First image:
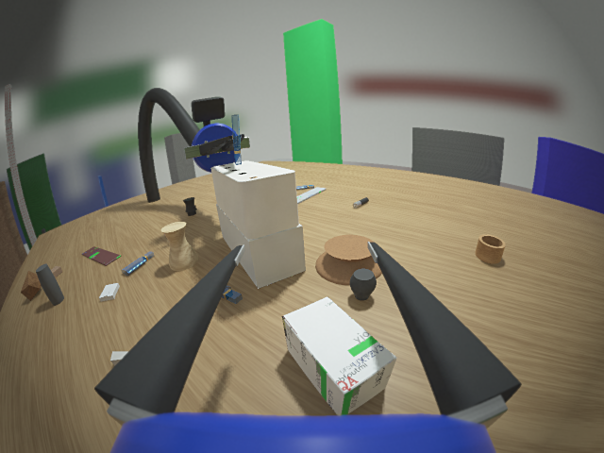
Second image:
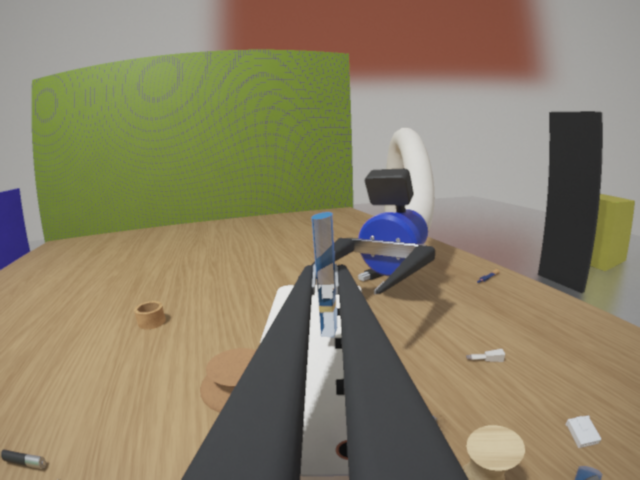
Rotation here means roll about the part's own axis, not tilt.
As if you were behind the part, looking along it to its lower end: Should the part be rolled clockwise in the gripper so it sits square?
No
